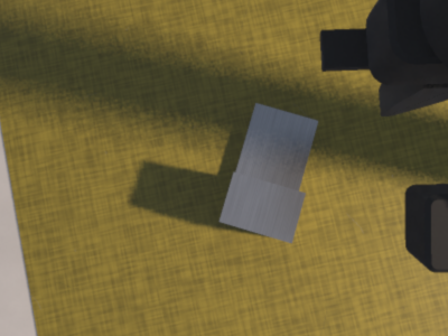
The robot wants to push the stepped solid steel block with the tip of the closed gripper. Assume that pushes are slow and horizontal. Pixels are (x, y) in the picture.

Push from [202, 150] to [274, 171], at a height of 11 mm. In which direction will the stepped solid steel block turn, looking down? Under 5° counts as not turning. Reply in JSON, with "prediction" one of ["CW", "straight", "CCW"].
{"prediction": "CW"}
